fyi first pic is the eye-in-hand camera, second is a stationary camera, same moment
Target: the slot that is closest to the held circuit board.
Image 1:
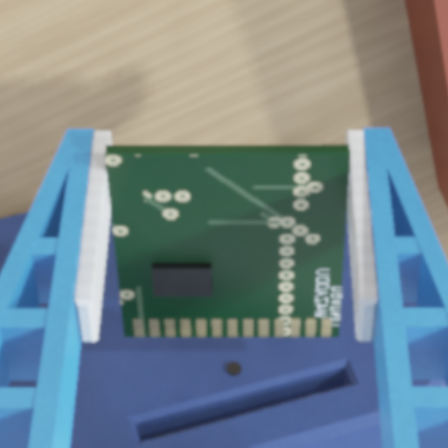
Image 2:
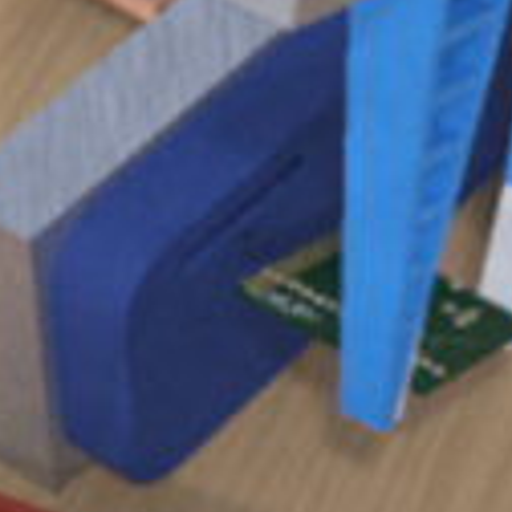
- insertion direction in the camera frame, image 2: [-0.79, -0.46, 0.41]
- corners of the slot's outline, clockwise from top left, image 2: (184, 258), (307, 150), (307, 164), (185, 271)
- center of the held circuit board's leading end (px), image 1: (231, 332)
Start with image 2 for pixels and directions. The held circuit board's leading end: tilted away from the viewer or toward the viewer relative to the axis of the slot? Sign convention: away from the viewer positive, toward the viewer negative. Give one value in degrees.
0
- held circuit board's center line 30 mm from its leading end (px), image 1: (228, 175)
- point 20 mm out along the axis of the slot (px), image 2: (355, 268)
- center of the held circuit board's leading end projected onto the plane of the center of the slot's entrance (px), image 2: (248, 235)
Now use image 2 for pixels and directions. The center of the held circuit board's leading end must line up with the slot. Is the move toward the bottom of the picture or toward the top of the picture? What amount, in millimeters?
up, 3 mm
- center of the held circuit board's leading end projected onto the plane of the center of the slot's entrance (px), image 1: (232, 367)
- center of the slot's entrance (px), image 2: (247, 210)
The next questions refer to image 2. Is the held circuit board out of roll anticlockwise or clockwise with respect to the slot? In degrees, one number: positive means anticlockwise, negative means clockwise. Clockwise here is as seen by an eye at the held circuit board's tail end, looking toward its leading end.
-17
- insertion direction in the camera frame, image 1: [0.01, 0.76, 0.65]
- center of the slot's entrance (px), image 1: (244, 400)
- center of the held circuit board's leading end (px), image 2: (289, 257)
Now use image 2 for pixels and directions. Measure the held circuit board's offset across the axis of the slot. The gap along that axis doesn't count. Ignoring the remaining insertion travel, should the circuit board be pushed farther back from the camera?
No.
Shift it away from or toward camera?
Toward
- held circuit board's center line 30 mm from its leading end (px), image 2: (455, 346)
